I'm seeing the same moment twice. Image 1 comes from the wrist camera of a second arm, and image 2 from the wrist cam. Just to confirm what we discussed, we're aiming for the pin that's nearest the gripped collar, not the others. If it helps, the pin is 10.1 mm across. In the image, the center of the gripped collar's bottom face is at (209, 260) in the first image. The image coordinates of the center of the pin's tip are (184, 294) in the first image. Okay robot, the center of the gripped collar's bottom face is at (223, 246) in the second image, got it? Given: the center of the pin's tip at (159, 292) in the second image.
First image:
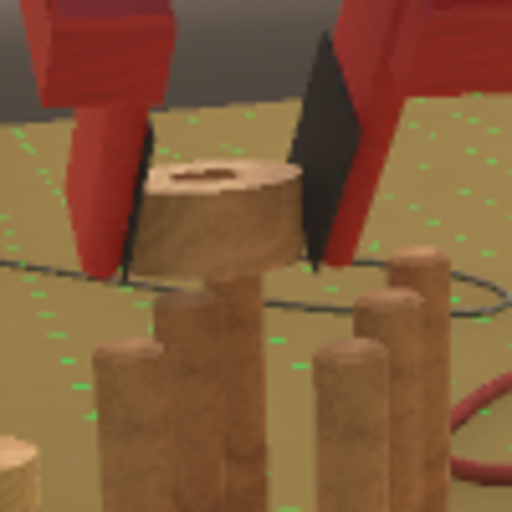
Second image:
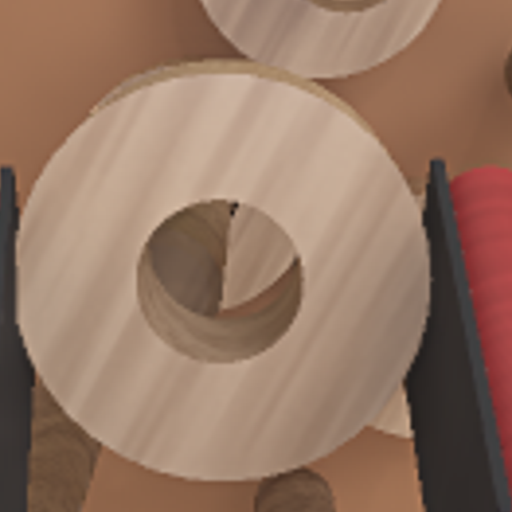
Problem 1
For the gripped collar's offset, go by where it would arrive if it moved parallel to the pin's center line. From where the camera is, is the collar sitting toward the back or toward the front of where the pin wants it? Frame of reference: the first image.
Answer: back

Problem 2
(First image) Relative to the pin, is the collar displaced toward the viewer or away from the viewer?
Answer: Away from the viewer

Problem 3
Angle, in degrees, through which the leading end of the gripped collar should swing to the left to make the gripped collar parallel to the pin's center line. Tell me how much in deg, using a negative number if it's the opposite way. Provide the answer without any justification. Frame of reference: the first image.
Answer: 0

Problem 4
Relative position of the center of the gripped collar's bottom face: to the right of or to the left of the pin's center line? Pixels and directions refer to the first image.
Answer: right

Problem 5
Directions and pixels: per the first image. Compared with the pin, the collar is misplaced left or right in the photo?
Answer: Right
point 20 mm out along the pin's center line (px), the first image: (178, 161)
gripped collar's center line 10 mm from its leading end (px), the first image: (206, 195)
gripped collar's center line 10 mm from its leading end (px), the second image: (220, 273)
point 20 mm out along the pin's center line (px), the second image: (140, 358)
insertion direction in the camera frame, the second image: [0.08, -0.19, 0.98]
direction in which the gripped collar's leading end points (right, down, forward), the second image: [0.08, -0.19, 0.98]
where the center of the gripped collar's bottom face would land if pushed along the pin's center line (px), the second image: (224, 237)
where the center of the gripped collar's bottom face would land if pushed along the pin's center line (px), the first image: (210, 284)

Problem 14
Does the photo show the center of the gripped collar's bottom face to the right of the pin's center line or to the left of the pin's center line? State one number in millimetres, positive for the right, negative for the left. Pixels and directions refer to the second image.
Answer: 5.2
